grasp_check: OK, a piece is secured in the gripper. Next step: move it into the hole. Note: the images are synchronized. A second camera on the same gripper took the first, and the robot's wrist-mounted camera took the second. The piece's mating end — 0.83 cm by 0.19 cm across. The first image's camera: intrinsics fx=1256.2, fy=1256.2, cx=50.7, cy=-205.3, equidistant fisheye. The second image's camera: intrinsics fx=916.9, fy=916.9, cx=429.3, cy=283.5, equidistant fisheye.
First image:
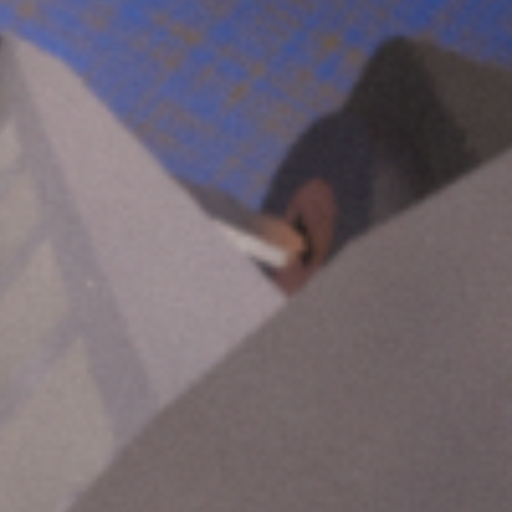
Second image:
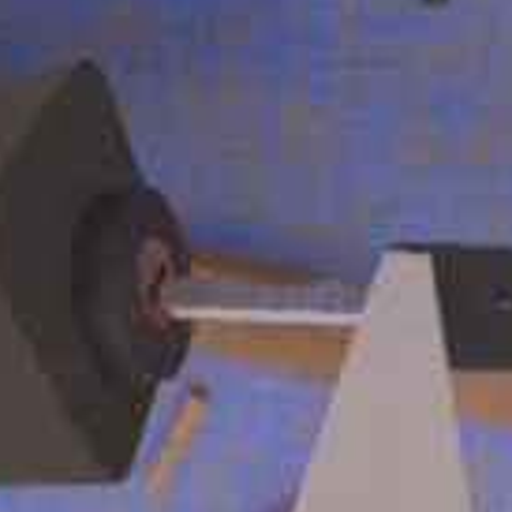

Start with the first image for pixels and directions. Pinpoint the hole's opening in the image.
[302, 239]
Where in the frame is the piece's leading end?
[297, 248]
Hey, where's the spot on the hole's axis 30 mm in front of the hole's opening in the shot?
[56, 168]
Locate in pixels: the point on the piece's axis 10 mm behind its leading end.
[225, 215]
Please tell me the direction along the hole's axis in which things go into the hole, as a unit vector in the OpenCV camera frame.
[0.93, 0.35, 0.13]
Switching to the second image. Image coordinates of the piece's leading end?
[161, 292]
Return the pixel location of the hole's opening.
[157, 283]
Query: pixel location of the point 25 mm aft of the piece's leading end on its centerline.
[321, 298]
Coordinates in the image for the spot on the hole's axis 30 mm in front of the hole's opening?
[343, 263]
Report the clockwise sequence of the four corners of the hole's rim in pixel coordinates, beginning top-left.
[162, 258], [167, 271], [153, 308], [147, 295]
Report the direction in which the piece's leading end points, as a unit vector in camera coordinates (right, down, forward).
[-1.00, -0.03, 0.00]
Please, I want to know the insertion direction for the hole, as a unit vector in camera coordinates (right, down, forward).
[-0.99, 0.10, 0.11]
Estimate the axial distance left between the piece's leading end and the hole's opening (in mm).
1.2
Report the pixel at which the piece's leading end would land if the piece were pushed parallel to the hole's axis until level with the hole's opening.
[154, 293]
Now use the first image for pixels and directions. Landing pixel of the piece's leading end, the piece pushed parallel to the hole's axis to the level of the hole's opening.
[307, 251]
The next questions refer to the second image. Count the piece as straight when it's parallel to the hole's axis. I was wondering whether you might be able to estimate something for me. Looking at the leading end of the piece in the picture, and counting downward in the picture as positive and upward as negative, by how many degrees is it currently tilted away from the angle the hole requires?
-8°
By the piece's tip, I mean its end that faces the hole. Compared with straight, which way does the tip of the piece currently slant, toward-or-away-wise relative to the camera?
Toward the camera
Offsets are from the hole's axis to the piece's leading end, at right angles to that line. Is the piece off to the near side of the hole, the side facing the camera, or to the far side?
near
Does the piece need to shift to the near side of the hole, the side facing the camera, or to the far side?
far
